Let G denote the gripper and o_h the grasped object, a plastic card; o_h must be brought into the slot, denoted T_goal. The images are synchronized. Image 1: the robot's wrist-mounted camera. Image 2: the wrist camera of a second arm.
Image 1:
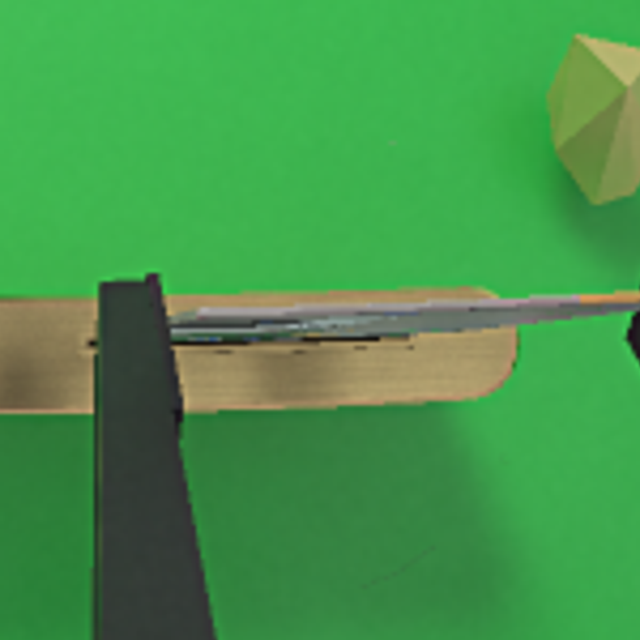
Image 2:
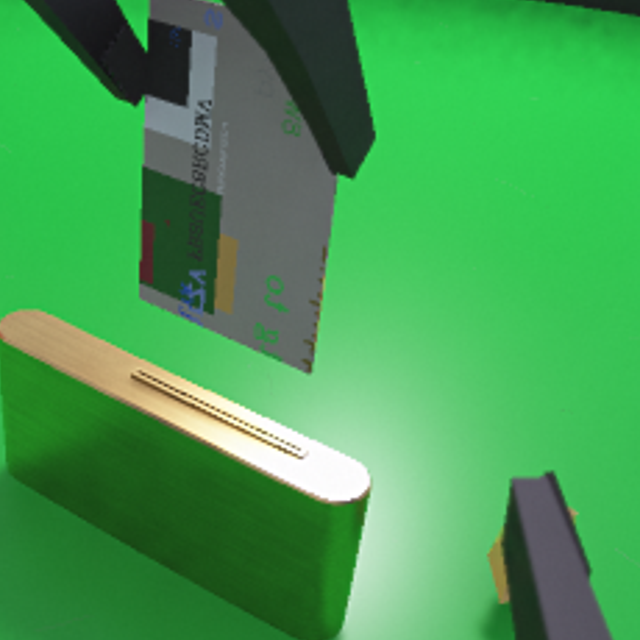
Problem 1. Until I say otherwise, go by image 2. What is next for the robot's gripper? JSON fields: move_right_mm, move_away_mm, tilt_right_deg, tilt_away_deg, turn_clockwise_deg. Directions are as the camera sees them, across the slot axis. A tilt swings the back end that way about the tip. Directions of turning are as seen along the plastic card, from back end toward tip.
{"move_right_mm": 0.0, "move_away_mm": -0.1, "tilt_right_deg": 0, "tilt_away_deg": 0, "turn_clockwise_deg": 0}
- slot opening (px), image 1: x=252, y=340
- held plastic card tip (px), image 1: x=285, y=335
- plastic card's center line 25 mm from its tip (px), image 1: x=327, y=329
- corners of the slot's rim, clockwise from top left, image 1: x=93, y=339, x=404, y=331, x=404, y=339, x=93, y=347
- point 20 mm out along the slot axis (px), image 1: x=278, y=337
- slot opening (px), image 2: x=216, y=409
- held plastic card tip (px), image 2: x=221, y=335
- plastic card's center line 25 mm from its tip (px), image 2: x=228, y=250
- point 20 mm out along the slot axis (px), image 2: x=220, y=349
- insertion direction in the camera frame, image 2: [-0.08, 0.83, 0.55]
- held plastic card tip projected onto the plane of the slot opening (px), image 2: x=216, y=409
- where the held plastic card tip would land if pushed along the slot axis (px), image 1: x=252, y=339
